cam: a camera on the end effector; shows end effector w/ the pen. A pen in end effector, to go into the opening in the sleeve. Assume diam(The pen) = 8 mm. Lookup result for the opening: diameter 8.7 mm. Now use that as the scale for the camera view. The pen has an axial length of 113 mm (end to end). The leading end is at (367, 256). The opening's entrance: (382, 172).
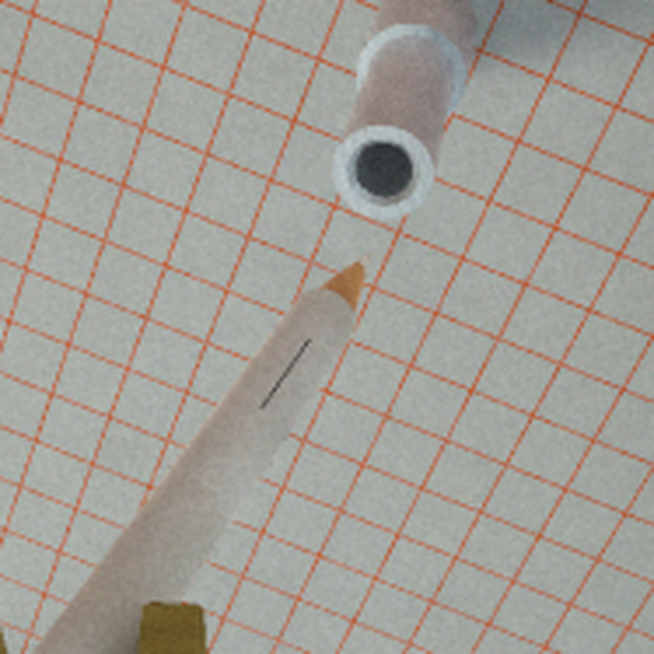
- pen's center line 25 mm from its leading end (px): (304, 346)
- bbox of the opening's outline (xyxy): [353, 145, 412, 199]
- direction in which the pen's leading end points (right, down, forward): [0.33, -0.41, 0.85]
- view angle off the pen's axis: 30 deg
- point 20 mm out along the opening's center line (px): (365, 231)
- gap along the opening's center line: 29.9 mm
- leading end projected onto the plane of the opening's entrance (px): (393, 165)
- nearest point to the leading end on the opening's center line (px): (355, 264)
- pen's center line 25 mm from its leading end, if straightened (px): (339, 353)
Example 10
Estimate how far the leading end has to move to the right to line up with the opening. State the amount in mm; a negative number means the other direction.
-1.2
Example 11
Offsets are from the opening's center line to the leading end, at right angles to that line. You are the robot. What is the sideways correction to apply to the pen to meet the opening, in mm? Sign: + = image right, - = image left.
-1.2 mm
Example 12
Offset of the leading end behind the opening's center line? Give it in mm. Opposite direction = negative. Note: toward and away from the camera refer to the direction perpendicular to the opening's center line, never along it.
-1.6
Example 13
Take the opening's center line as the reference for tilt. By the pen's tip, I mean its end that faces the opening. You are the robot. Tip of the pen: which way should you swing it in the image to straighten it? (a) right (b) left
b
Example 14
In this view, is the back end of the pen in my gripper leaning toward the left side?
Yes
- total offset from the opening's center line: 1.9 mm
